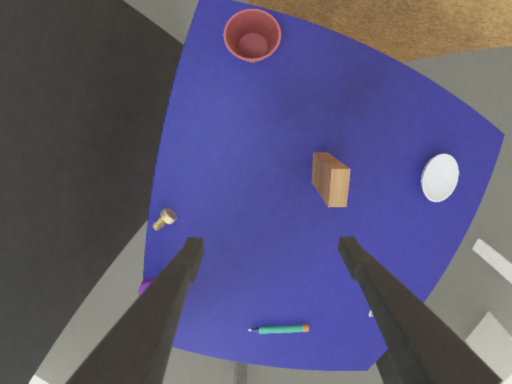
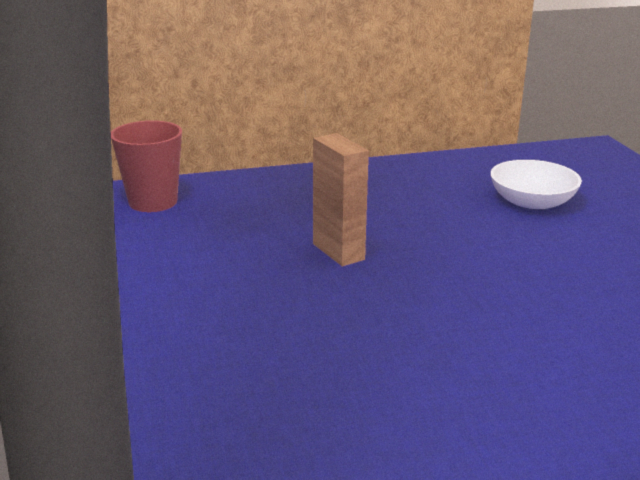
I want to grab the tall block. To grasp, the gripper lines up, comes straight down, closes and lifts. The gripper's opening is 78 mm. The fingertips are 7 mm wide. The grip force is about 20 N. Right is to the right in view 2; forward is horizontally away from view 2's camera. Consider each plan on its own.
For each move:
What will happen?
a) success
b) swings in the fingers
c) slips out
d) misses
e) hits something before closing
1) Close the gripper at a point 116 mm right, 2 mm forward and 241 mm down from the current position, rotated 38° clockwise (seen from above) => c
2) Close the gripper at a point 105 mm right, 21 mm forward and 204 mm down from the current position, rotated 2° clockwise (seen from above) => a
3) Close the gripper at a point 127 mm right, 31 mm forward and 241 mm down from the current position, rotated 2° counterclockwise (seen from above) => a
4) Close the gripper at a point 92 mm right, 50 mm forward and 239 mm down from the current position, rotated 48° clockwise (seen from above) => c
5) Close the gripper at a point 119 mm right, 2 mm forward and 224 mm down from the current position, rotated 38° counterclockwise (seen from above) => c
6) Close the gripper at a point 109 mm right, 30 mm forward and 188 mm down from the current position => d
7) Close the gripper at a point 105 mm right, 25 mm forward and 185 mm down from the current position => d
